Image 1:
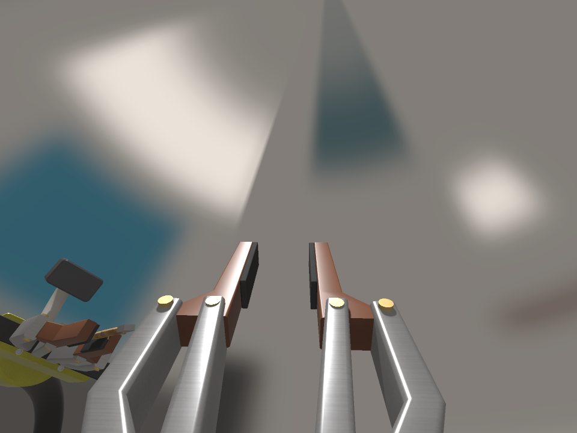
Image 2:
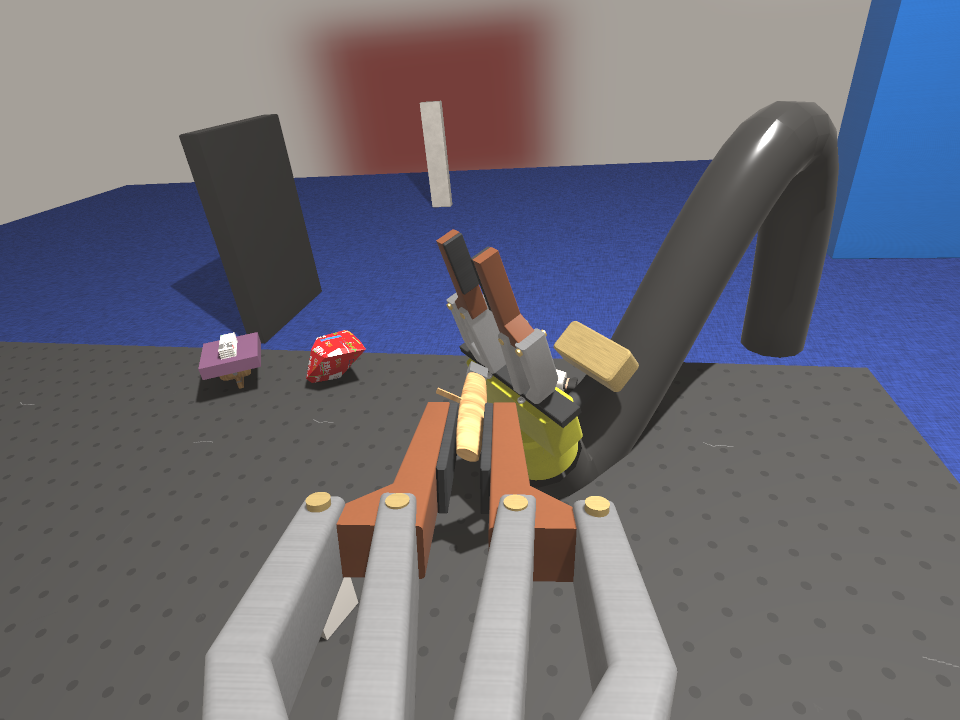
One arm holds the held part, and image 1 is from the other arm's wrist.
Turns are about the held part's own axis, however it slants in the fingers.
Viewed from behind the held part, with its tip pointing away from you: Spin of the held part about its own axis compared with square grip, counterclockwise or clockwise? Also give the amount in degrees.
clockwise, 25°
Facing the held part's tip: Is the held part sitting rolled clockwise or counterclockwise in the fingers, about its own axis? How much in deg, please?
counterclockwise, 25°
